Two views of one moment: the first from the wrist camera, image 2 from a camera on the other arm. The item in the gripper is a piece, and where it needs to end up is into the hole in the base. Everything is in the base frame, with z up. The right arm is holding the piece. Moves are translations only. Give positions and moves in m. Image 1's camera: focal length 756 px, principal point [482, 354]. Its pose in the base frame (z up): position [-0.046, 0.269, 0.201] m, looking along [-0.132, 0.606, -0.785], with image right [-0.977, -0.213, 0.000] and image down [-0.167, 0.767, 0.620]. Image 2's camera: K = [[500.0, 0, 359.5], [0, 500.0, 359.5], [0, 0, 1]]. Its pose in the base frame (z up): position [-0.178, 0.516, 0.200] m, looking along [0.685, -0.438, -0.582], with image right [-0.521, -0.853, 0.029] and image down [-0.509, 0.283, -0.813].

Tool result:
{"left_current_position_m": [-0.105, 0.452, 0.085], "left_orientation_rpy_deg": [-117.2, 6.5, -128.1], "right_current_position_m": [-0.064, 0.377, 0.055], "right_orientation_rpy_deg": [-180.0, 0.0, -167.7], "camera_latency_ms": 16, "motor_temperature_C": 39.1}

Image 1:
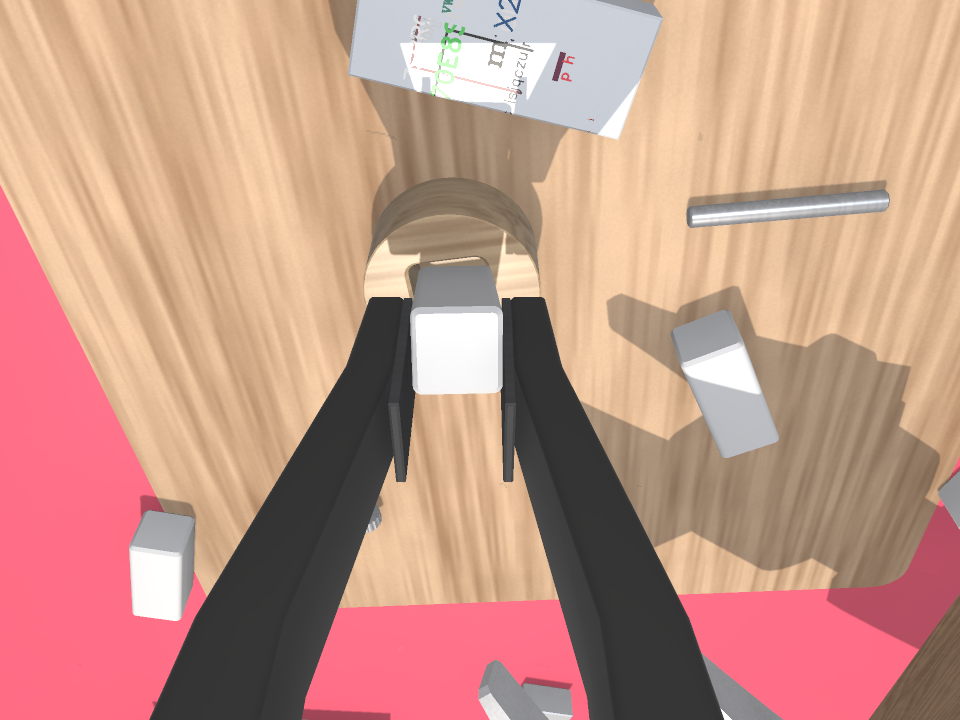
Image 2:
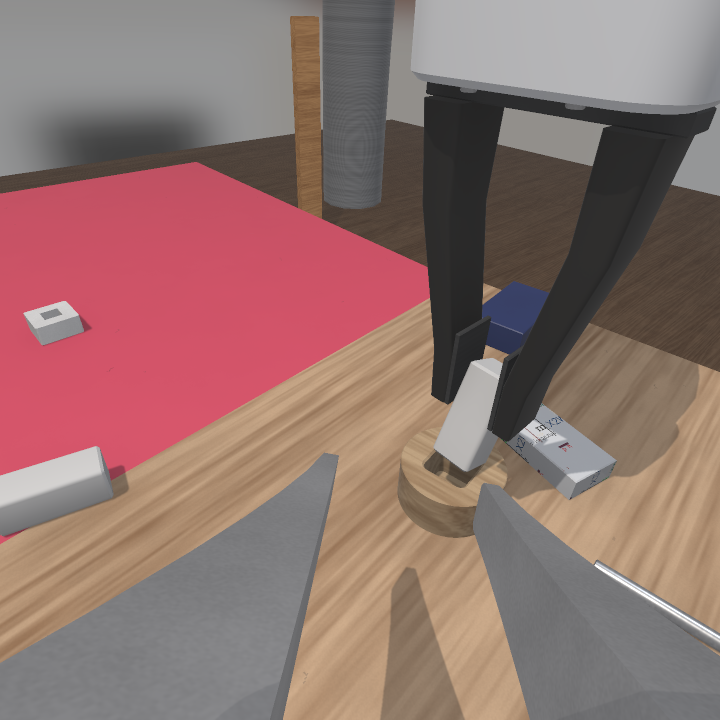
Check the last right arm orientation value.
[-180.0, 0.0, -167.7]

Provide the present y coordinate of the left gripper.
0.452
